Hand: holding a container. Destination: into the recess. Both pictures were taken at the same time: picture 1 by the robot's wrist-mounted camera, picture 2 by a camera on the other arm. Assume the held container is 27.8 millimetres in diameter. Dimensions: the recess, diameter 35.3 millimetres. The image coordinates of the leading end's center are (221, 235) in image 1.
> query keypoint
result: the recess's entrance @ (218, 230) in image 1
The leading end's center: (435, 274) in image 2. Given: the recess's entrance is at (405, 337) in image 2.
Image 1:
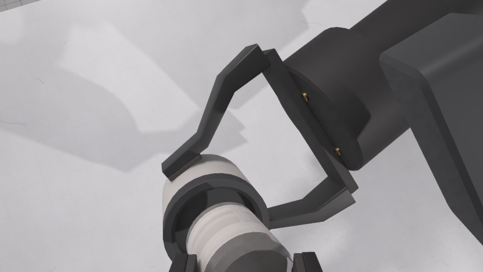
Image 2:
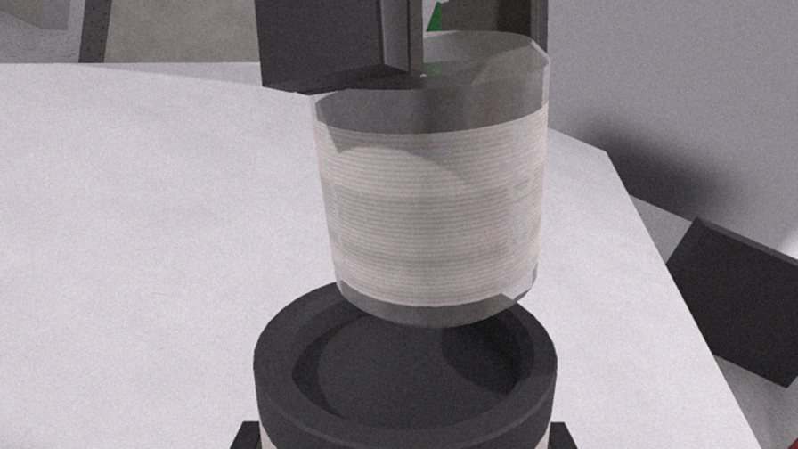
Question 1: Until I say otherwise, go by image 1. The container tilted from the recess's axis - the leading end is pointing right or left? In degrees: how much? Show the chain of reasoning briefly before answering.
Leading end at (221, 235)
20 mm back along its center line: (241, 265)
If it were straight, that would be at (233, 266)
The difference has a component of 7.3 px right
At about 3.22 px/mm, that's 7.3 / 3.22 = 2.3 mm
Its tail end leans asin(2.3 / 20) = 7° that way, so its leading end points left
Answer: left, 7°
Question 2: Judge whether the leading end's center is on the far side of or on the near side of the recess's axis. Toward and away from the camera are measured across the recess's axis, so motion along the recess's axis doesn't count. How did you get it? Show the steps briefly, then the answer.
Image 1: leading end at (221, 235), recess at (218, 230)
Image 2: leading end at (435, 274), recess at (405, 337)
Let g be the gap along the axis, d the offset away from image 1's camera, and s the offset to the right in image 1
s ≈ 0.5 mm
In image 1 it looks 1.9 mm out along the axis: 0.5 g + 0.86 d = 1.9
In image 2 it looks 8.6 mm out along the axis: 0.83 g + 0.16 d - 0.53 s = 8.6
Solving: g = 11.5 mm, d = -4.5 mm
Answer: near side
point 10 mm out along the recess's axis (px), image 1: (223, 243)
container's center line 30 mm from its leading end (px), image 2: (425, 54)
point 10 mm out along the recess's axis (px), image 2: (405, 278)
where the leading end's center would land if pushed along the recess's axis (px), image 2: (433, 344)
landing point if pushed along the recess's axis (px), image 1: (216, 220)
